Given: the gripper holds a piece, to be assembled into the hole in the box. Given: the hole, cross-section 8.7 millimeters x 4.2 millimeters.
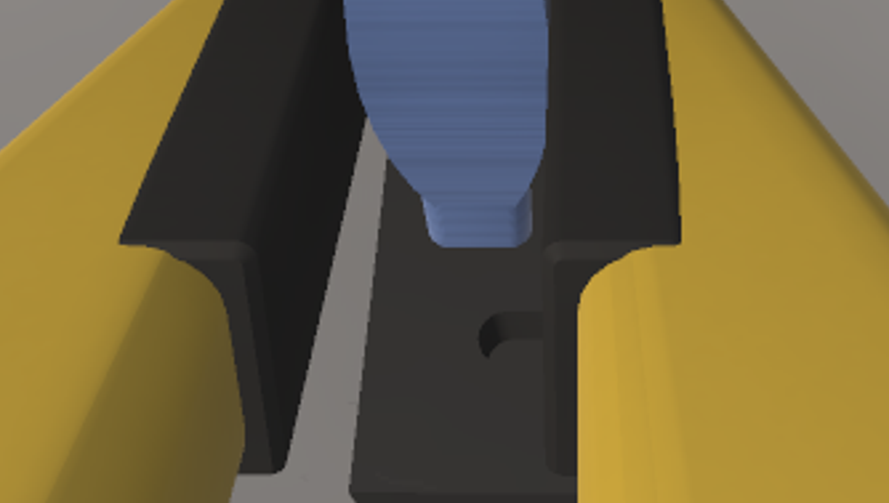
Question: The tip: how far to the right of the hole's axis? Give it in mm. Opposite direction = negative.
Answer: -1.8
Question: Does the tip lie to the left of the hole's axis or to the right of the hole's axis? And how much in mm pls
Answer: left, 1.8 mm
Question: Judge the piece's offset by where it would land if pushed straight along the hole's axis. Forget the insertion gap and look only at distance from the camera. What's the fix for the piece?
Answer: Move it toward the camera.
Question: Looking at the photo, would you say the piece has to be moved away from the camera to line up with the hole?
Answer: No
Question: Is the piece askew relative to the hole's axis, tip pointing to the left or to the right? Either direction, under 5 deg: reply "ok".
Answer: ok
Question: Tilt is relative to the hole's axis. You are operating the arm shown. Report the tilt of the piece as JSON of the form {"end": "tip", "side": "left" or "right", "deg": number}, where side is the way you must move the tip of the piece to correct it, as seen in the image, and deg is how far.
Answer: {"end": "tip", "side": "right", "deg": 4}
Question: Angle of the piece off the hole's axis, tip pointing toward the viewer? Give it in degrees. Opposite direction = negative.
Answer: -1
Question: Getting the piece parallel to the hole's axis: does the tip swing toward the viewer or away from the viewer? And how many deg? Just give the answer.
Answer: toward, 1 deg
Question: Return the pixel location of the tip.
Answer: [480, 229]
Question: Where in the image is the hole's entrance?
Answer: [533, 337]
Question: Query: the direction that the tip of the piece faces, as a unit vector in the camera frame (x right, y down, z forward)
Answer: [0.01, 0.60, 0.80]
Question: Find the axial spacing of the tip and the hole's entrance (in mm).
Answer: 10.7 mm
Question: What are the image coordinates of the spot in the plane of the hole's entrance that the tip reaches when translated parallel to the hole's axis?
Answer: [497, 289]
